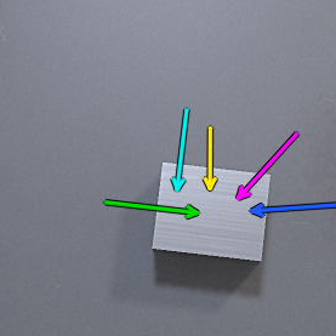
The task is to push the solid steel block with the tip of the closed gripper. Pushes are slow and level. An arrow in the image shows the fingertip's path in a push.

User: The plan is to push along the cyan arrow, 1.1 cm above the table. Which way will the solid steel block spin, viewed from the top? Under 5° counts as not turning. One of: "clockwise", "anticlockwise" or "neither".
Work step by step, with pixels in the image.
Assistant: The push goes from (186, 110) to (177, 189).
In the image, it goes mostly down.
The center of mass is at (210, 215).
The push's line passes left of the center of mass.
Pushing down, left of the center of mass, turns it counterclockwise.
Answer: anticlockwise
